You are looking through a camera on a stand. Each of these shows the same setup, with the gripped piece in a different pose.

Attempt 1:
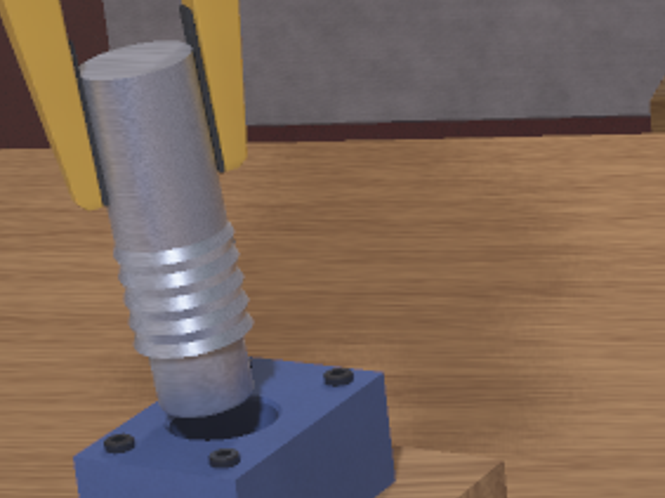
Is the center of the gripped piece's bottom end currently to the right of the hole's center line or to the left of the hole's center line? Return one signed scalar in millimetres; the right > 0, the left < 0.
-2.1
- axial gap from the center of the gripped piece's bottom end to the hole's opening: 3.7 mm

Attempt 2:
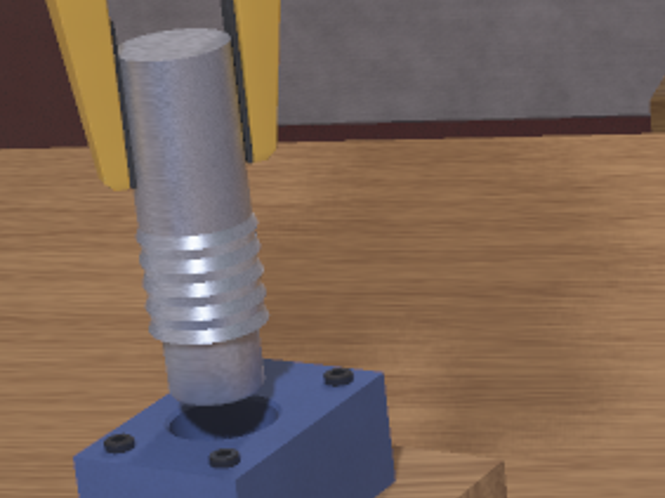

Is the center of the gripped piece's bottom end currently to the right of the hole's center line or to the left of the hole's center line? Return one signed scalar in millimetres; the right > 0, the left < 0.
-0.2
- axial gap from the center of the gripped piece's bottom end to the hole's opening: 4.9 mm

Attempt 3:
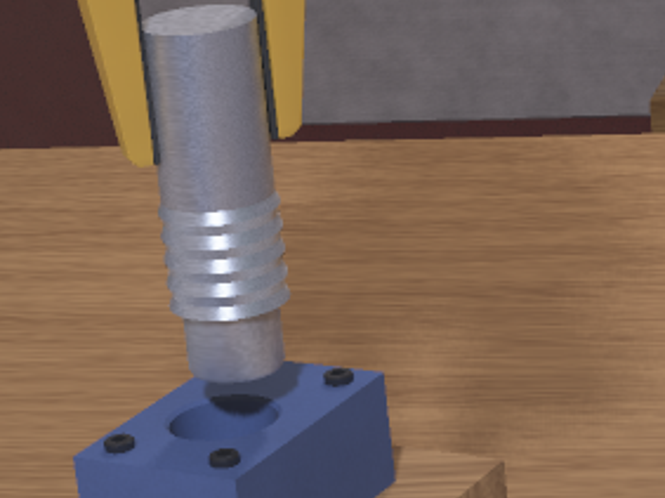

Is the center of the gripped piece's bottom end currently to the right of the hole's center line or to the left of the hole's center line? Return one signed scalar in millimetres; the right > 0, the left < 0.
3.5
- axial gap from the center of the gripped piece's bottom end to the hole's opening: 8.3 mm

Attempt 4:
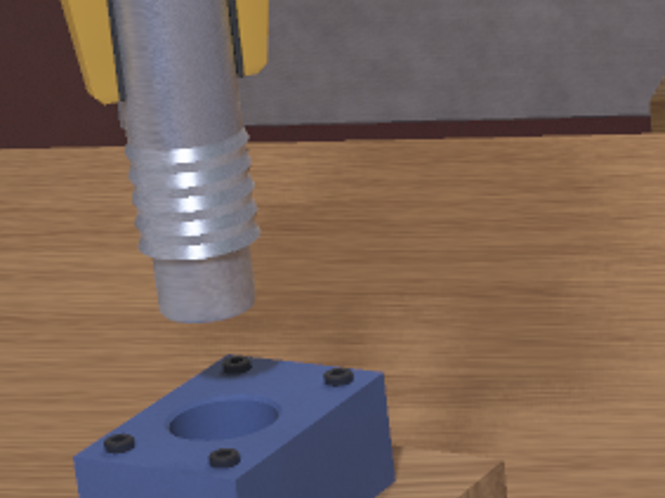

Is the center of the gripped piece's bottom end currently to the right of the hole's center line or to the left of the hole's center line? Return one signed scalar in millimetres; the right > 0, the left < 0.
0.0
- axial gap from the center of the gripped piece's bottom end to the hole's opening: 19.5 mm
